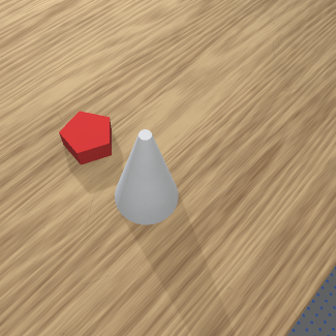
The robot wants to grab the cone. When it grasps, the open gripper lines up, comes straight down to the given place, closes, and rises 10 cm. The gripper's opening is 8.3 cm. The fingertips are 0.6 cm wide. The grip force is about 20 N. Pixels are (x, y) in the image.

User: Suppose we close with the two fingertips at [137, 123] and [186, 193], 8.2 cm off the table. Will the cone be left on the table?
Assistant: Yes
